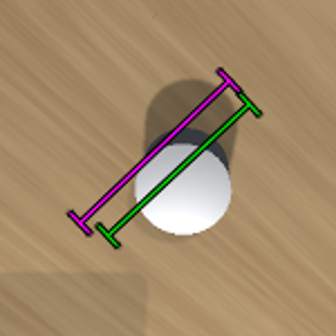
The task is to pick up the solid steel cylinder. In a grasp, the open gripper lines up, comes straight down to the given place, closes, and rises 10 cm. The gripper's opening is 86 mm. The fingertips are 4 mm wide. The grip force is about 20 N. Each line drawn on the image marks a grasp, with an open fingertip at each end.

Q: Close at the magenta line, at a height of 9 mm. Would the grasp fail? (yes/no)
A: yes
